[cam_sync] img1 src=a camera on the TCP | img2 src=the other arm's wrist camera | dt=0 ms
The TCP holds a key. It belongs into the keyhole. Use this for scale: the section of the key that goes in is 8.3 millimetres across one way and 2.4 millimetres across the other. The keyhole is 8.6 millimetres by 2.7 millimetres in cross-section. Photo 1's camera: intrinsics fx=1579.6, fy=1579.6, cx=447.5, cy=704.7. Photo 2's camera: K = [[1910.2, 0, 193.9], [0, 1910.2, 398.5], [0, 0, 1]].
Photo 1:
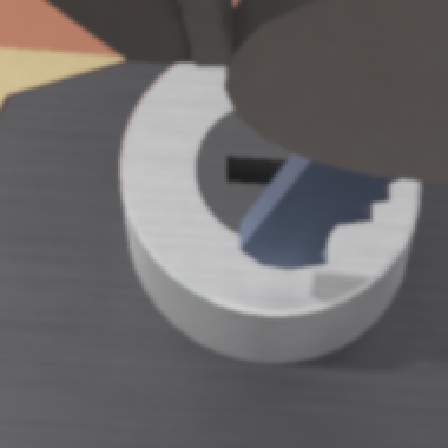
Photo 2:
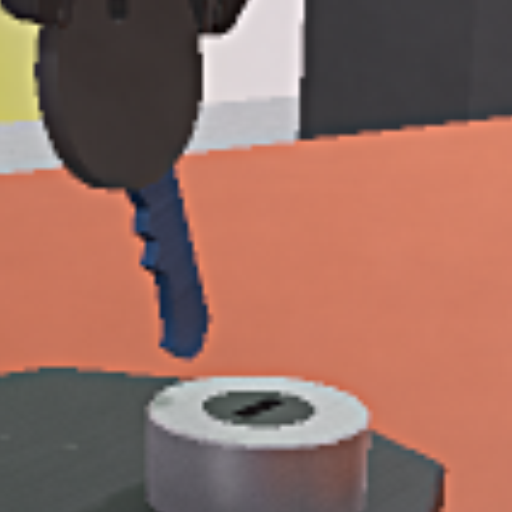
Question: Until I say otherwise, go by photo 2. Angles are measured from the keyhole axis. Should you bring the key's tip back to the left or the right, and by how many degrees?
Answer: The left, 13°
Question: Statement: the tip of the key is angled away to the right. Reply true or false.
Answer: true
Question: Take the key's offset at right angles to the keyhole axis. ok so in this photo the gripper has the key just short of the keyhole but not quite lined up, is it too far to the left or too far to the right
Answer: too far to the left
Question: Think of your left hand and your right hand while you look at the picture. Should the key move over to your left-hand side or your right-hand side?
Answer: It should move over to the right-hand side.
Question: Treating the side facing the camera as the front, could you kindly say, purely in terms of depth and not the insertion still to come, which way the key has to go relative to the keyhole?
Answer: Toward the front
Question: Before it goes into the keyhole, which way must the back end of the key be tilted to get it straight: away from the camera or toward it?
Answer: The back end must be tilted 9° away from the camera.
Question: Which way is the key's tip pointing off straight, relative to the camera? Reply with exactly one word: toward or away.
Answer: away
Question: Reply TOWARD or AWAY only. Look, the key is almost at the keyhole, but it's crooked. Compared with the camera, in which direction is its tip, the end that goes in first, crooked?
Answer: AWAY
